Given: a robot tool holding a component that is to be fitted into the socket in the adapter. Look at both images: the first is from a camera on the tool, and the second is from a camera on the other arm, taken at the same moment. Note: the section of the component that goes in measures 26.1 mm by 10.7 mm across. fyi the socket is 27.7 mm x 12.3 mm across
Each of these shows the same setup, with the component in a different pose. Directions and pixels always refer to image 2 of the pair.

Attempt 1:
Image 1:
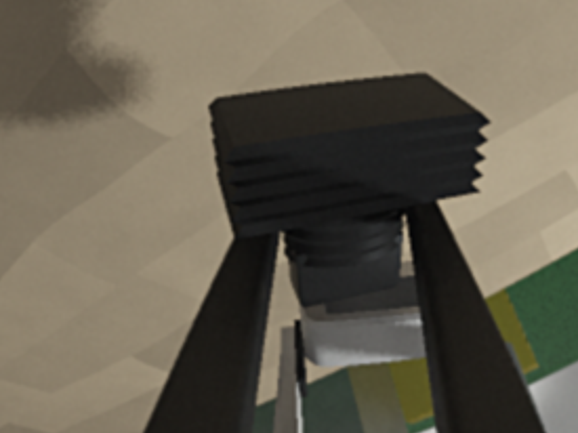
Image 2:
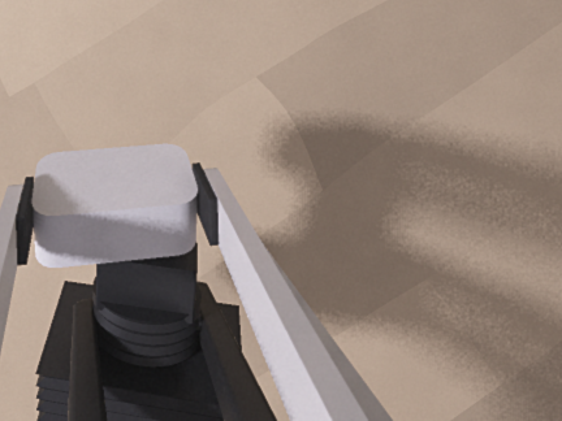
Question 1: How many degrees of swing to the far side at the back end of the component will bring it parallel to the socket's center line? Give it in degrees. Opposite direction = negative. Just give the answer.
0

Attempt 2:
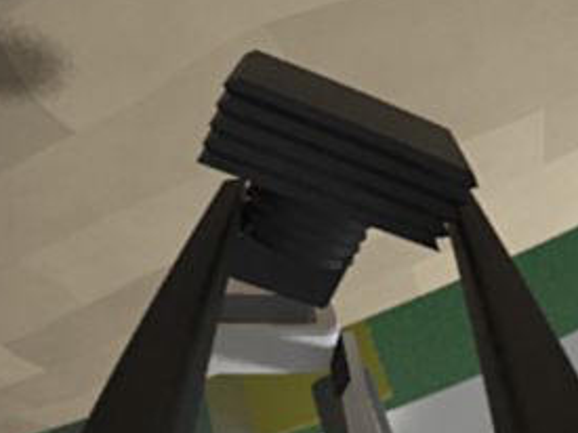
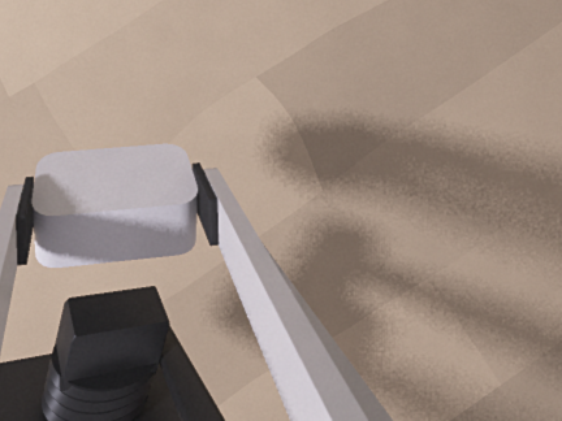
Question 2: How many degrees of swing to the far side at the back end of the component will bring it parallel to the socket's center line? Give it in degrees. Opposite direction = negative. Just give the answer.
1
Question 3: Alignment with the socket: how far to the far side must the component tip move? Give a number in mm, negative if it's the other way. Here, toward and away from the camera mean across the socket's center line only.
7.5

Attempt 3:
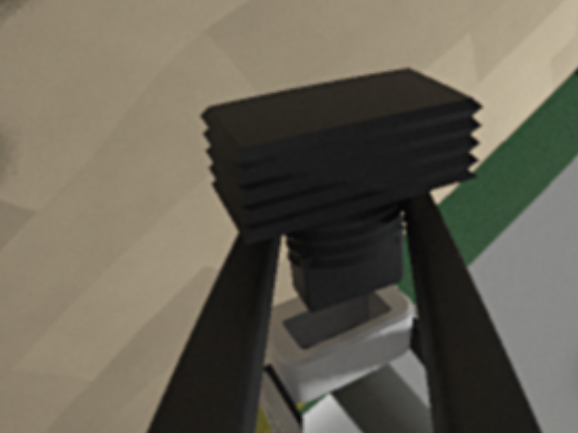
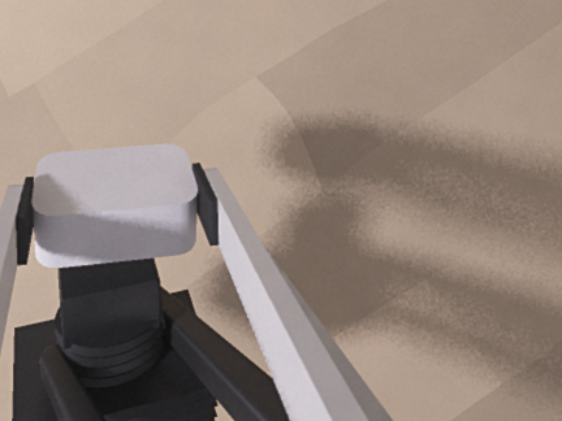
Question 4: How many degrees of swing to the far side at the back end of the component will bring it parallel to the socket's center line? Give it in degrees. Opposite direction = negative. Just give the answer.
-2
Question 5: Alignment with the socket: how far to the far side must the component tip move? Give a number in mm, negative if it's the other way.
1.6

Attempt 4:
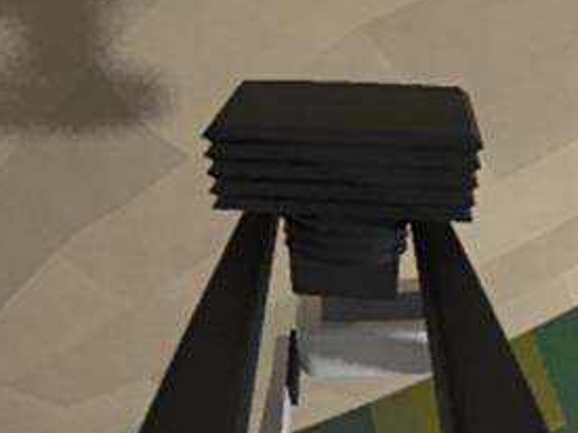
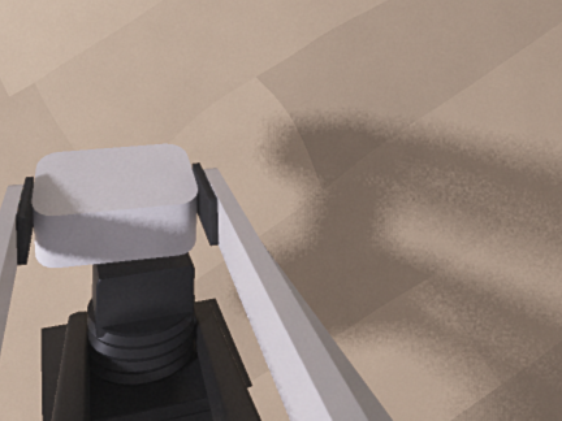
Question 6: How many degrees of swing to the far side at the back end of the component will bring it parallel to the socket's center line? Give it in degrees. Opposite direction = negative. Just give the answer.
6

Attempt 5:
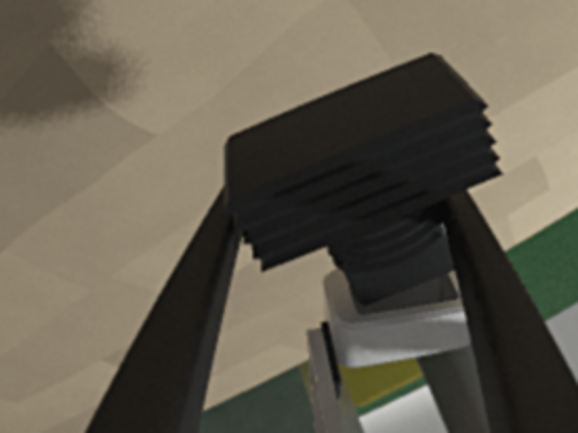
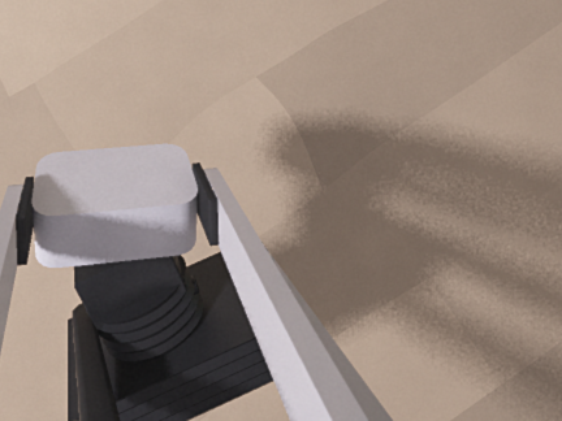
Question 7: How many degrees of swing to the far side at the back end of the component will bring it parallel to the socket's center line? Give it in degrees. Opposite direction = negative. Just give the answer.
-1
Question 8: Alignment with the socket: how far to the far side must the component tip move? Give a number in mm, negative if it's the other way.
-0.6

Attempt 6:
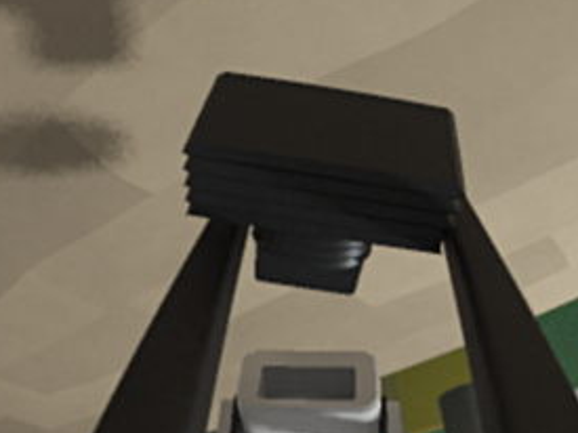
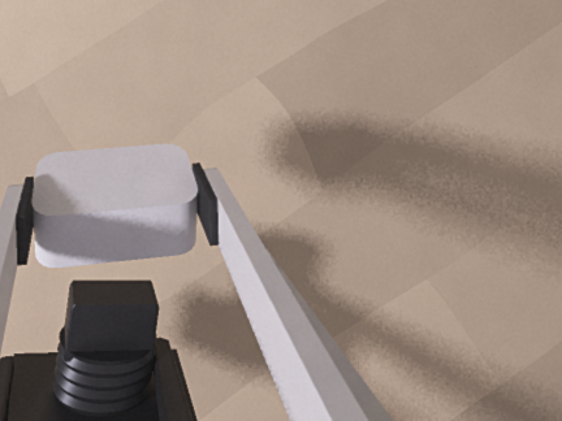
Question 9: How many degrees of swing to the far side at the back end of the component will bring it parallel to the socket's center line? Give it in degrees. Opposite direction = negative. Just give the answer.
12
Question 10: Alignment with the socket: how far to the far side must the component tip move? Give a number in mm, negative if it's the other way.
-11.1
